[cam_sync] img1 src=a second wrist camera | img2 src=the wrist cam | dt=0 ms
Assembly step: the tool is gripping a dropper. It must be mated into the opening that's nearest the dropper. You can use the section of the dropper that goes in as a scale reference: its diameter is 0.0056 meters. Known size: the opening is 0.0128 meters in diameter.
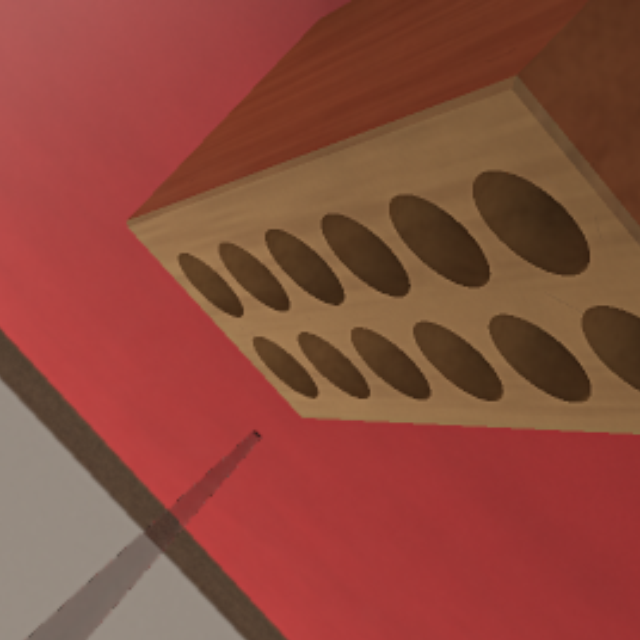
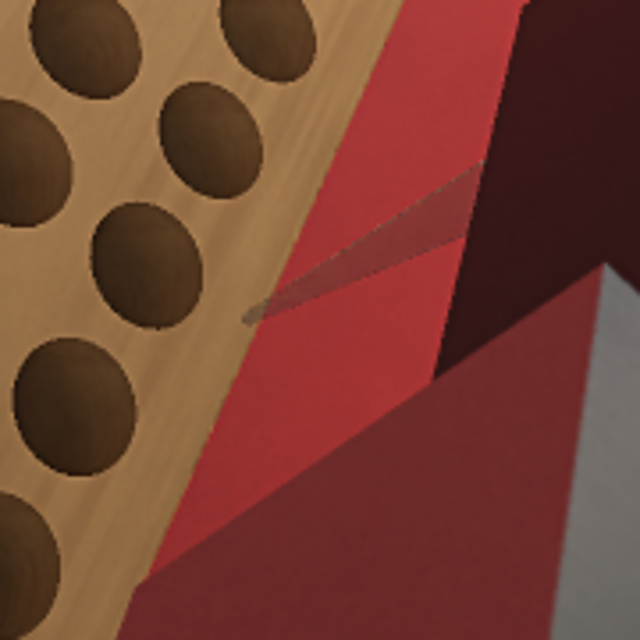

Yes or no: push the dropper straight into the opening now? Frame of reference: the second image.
Yes. It's lined up and straight, so slide it straight in.
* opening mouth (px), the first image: (438, 241)
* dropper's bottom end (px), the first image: (257, 434)
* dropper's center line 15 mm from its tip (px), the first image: (153, 541)
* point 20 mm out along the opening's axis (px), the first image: (297, 386)
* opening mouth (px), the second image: (75, 406)
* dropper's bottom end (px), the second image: (247, 319)
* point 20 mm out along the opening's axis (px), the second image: (207, 337)
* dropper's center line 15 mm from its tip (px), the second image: (360, 260)
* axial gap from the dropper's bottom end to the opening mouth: 26.4 mm
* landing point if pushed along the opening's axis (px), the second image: (69, 411)
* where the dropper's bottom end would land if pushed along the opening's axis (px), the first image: (444, 242)
